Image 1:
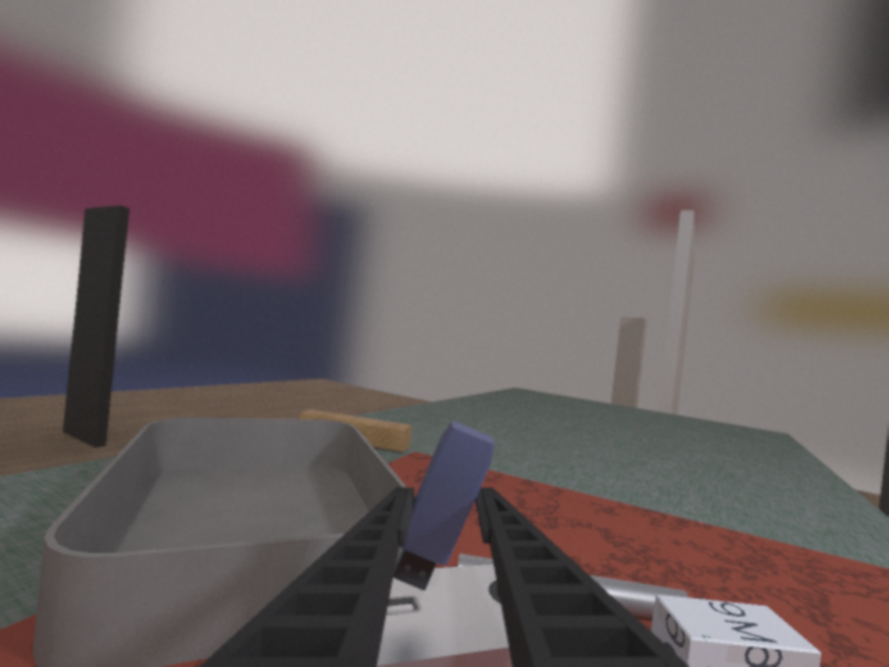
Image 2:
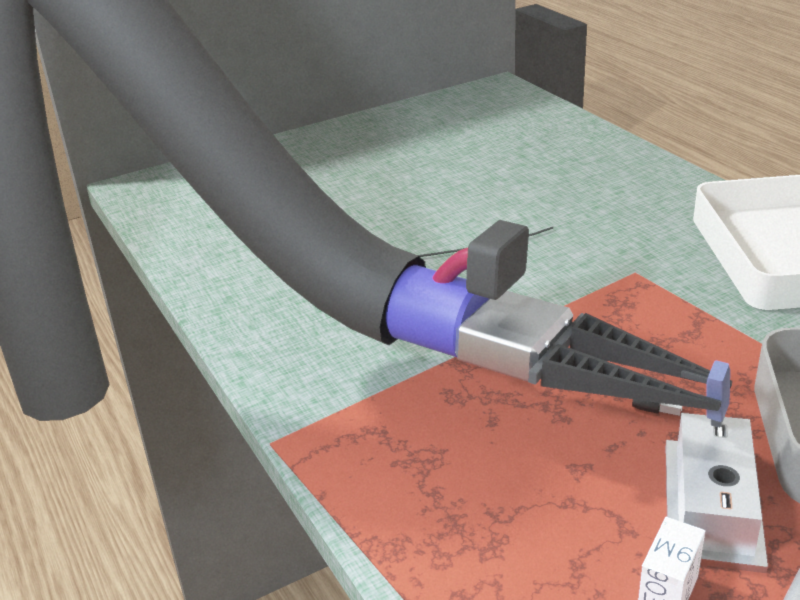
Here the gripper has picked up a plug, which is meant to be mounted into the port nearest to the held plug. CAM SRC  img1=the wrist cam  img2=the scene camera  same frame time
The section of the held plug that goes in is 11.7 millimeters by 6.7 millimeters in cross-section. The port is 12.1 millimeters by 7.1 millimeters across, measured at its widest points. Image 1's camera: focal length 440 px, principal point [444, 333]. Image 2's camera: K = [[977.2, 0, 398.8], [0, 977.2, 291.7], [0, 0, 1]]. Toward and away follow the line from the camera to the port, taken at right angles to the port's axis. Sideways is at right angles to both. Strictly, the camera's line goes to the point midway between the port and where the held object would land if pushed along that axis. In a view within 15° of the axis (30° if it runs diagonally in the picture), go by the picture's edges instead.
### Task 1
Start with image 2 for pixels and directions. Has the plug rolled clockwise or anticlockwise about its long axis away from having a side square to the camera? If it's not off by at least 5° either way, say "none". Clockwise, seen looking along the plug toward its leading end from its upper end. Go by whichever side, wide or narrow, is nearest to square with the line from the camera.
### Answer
clockwise

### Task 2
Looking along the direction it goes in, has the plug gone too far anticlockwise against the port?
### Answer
No

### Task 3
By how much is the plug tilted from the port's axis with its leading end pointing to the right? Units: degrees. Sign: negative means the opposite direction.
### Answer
4

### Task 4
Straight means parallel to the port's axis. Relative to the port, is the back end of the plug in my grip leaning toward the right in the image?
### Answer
No

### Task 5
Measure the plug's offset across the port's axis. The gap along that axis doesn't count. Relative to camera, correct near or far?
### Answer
Far

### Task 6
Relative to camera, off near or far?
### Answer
Near

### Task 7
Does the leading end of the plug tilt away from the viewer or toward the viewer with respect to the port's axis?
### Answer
away

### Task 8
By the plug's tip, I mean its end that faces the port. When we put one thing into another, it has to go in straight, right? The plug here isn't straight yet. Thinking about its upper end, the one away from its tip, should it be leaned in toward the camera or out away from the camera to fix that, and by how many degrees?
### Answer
Out away from the camera, 16 degrees.
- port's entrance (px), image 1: [399, 605]
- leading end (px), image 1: [409, 579]
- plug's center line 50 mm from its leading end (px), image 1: [469, 440]
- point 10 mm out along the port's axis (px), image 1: [402, 575]
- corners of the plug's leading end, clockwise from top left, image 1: [394, 566], [426, 579], [425, 592], [392, 578]
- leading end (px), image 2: [717, 419]
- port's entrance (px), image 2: [720, 430]
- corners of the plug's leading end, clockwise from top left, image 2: [715, 411], [725, 414], [720, 428], [710, 425]
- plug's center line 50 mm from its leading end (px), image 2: [718, 373]
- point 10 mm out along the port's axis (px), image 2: [722, 418]
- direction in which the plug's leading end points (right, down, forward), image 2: [0.23, 0.67, 0.71]
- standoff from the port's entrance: 10 mm
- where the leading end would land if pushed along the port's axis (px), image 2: [716, 431]
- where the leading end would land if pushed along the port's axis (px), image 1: [406, 609]
